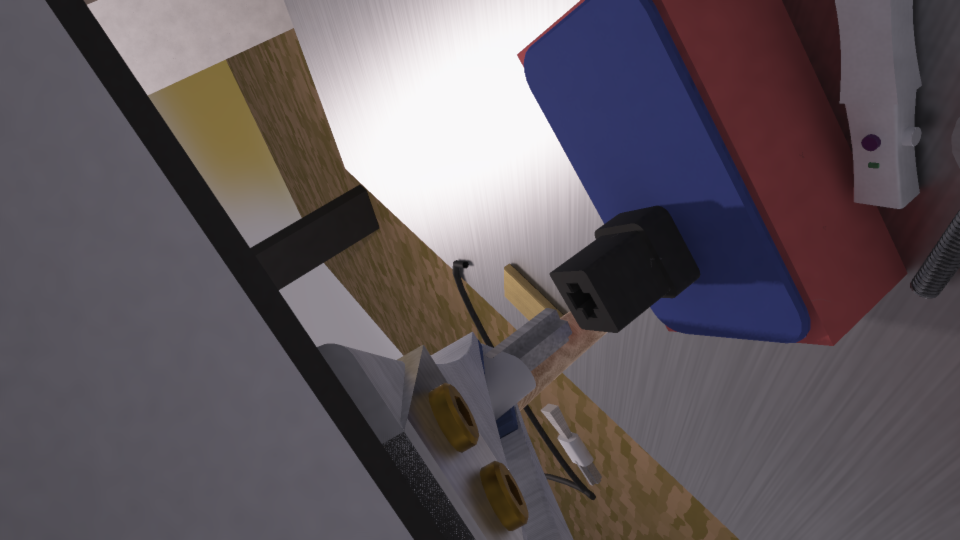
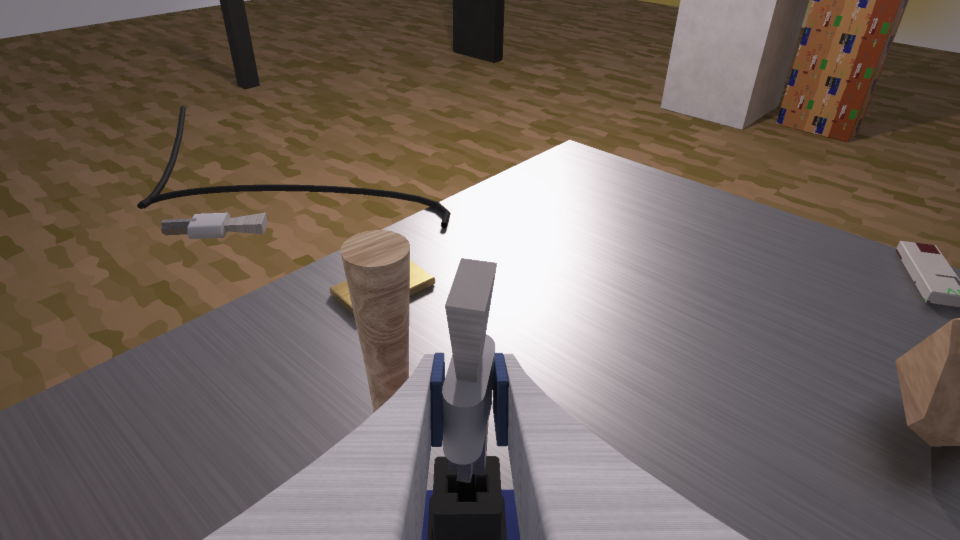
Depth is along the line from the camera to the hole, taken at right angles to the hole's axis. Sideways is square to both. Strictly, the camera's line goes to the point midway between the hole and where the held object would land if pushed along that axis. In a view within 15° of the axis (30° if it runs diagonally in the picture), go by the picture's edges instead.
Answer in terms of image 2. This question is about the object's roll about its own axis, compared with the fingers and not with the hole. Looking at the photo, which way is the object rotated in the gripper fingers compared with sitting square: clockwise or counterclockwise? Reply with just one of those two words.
clockwise
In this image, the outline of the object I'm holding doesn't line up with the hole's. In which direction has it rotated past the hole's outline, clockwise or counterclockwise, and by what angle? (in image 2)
Clockwise, 11.4°.
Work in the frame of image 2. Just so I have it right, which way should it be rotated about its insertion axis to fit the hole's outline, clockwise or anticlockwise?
Anticlockwise
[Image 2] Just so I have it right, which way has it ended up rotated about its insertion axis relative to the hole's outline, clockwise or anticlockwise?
Clockwise
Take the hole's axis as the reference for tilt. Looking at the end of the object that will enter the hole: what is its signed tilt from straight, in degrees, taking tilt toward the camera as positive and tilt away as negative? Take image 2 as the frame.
-4.3°
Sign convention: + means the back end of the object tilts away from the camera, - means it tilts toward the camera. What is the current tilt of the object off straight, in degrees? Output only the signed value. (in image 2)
-4.3
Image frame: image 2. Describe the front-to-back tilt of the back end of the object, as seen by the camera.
Leaning toward the camera
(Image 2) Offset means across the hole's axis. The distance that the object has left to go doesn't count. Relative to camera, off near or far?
Near
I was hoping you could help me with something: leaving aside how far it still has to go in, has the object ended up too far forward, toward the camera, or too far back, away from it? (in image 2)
forward
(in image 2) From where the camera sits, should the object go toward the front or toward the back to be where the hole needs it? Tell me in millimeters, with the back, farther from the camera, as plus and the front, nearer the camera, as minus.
+2.0 mm
